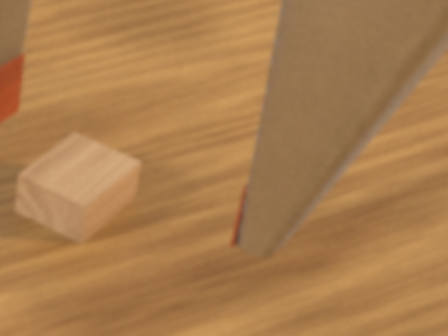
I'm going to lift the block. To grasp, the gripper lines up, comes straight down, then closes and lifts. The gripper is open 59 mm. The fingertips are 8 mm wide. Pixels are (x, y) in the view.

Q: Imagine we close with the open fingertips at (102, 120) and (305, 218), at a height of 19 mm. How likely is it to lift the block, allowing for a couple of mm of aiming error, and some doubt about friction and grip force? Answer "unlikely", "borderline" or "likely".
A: unlikely
